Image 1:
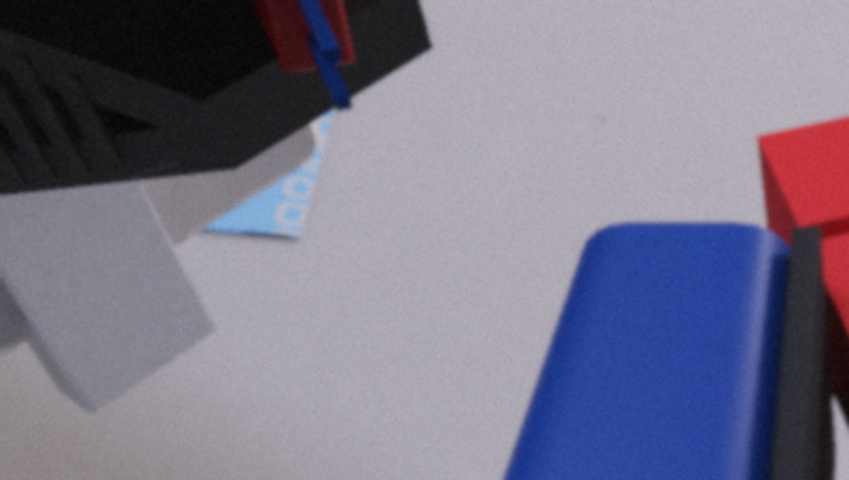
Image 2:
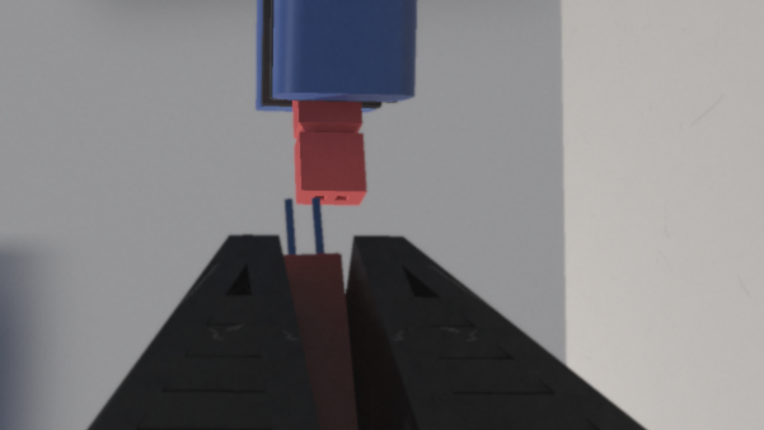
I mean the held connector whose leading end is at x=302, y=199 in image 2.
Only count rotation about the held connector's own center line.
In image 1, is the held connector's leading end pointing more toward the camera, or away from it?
Toward
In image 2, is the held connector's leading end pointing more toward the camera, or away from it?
Away
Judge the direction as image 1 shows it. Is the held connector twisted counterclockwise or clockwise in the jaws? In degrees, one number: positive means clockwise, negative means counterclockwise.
+6
